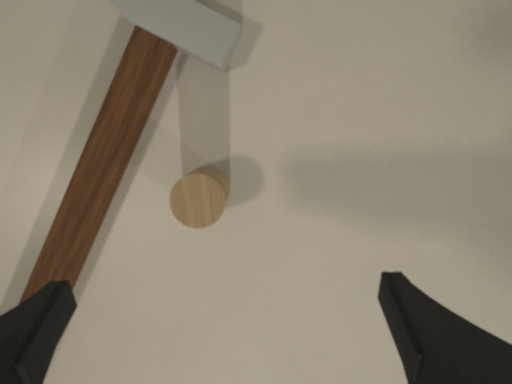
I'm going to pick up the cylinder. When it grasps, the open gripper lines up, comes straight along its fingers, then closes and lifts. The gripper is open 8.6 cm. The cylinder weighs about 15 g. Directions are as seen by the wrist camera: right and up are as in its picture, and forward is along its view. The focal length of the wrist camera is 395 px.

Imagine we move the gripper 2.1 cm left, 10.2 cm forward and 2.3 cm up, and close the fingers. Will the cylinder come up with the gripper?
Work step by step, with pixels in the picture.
Open fingertips: (121, 202) and (280, 198)
Their height above the table: 2.8 cm
Way in: clear.
The fingers overlap it by 1.2 cm from their tips.
Width at the pads: 2.8 cm
Once gripped, the pads press on it head-on.
Weight: about 15 g
Center of mass: (202, 195)
The pads can hold that.
Answer: Yes.

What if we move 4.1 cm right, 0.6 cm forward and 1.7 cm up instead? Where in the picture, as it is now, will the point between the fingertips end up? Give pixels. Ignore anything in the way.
(365, 225)

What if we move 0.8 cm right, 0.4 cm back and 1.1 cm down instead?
(256, 333)

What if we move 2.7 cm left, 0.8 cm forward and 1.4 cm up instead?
(138, 237)

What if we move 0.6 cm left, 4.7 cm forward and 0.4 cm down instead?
(219, 269)

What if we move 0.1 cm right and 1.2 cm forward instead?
(233, 279)

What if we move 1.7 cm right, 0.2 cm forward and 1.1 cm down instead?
(286, 323)
